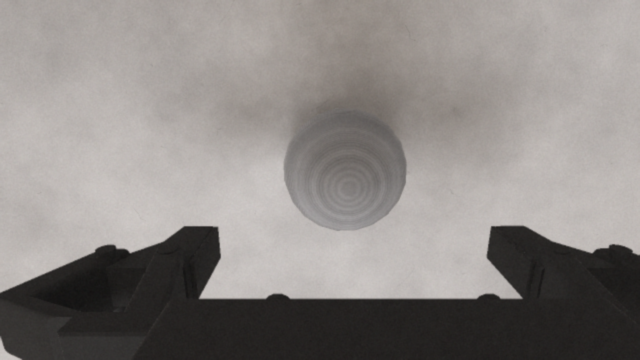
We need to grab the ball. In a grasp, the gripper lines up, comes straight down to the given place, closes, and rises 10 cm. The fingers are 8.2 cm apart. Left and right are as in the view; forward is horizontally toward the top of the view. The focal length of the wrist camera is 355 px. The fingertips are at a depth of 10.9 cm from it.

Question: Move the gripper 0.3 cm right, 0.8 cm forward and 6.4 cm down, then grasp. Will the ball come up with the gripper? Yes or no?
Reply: Yes

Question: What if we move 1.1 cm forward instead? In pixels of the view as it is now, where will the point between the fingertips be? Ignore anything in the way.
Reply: (354, 207)

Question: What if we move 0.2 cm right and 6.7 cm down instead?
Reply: (346, 179)

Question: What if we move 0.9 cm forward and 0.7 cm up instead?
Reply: (357, 226)

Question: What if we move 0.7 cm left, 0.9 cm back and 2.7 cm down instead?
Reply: (327, 231)

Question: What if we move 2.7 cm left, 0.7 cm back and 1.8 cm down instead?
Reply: (275, 237)

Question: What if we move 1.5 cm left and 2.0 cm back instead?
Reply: (306, 297)

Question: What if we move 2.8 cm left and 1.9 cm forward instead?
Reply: (259, 181)
